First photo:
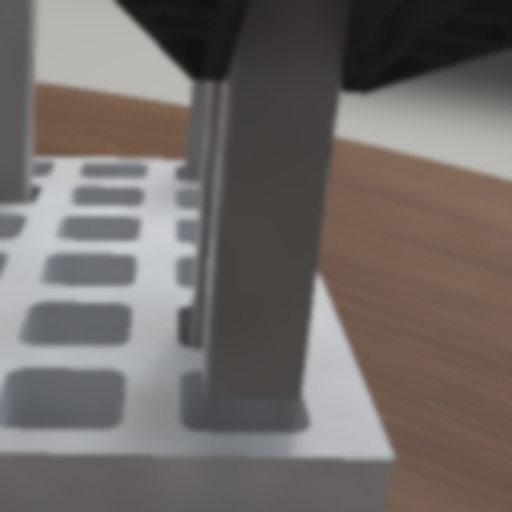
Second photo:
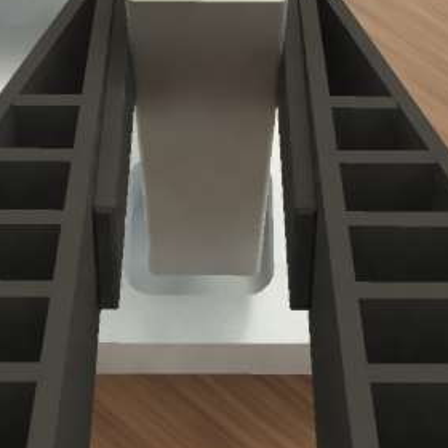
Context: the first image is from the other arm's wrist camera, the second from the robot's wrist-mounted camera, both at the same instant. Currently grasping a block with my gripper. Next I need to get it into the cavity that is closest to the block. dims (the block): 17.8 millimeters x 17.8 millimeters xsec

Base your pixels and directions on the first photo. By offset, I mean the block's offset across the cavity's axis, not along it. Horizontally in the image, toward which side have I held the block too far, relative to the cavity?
The right.
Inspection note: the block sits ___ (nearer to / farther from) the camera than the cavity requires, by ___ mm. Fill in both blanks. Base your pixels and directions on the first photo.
Nearer to, 2 mm
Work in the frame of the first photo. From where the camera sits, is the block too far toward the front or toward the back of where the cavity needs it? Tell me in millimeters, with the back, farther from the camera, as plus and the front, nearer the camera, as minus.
-2 mm
